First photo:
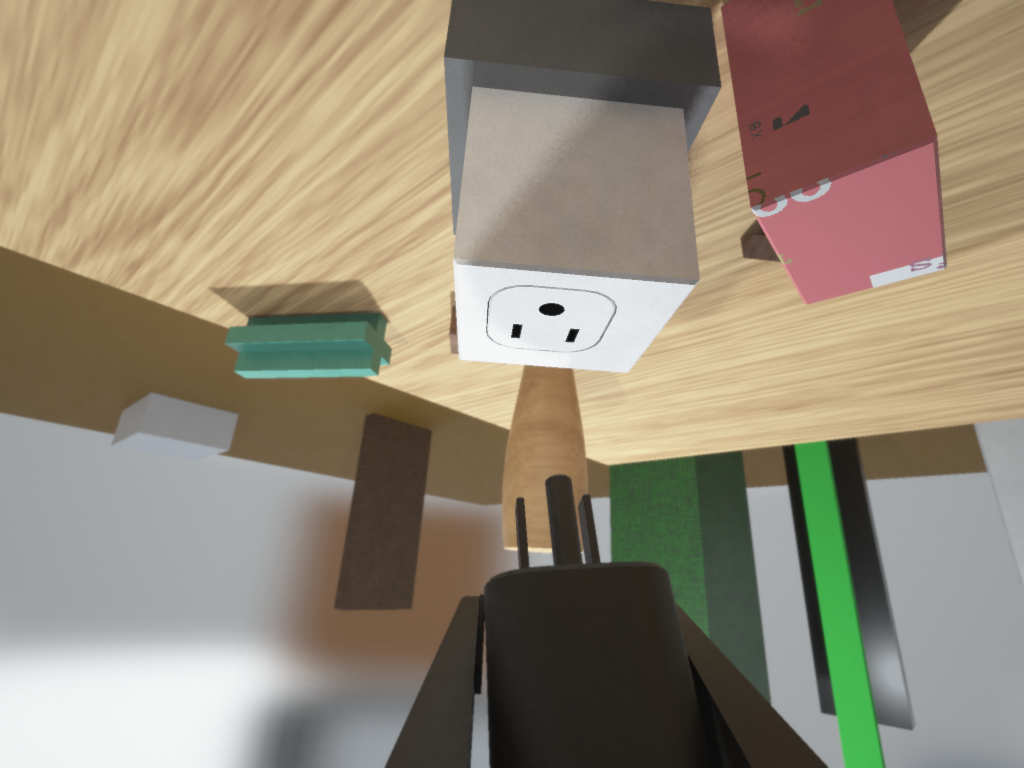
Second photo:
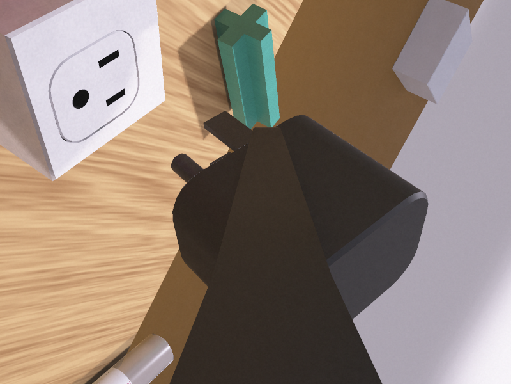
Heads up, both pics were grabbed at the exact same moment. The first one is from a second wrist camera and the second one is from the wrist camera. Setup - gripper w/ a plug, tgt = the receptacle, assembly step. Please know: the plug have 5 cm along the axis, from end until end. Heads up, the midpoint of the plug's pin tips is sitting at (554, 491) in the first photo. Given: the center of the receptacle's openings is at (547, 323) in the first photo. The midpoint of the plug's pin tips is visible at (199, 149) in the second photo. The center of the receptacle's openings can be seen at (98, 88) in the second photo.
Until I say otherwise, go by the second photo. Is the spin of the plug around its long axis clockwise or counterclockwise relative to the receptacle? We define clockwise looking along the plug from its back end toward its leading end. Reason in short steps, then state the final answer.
Across its leading end, its midline runs from (170, 166) to (226, 133)
Matched to the receptacle, that would run from (169, 165) to (226, 134)
So it's rolled about 2° counterclockwise
Answer: Counterclockwise
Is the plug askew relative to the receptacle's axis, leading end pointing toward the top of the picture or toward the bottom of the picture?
Up
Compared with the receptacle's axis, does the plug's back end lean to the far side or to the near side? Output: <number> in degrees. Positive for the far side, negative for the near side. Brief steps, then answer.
If it were straight, the plug would be seen about 62° from end-on
It's seen about 50° from end-on
Its back end leans 62 - 50 = 12° to the near side, so its leading end points to the far side
Answer: -12
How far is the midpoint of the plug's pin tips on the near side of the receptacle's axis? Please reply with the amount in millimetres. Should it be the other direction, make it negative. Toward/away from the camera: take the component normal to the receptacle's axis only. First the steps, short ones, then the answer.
The second photo: leading end at (199, 149), receptacle at (98, 88)
The first photo: leading end at (554, 491), receptacle at (547, 323)
Let g be the gap along the axis, d the offset away from the second photo's camera, and s the offset downward in the second photo
s ≈ 0.5 mm
In the second photo it looks 26.1 mm out along the axis: 0.77 g + 0.64 d = 26.1
In the first photo it looks 2.2 mm across the axis (right is positive): -0.87 d - 0.5 s = 2.2
Solving: g = 36.2 mm, d = -2.8 mm
Answer: +2.8
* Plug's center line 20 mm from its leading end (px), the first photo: (567, 605)
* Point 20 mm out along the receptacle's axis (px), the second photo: (154, 120)
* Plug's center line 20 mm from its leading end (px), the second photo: (254, 195)
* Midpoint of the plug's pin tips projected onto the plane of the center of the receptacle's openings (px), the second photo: (90, 85)
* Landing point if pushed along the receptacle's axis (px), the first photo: (558, 319)
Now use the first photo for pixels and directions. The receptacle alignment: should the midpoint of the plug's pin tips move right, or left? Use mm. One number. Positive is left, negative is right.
+2.2
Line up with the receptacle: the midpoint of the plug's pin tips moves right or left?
Left
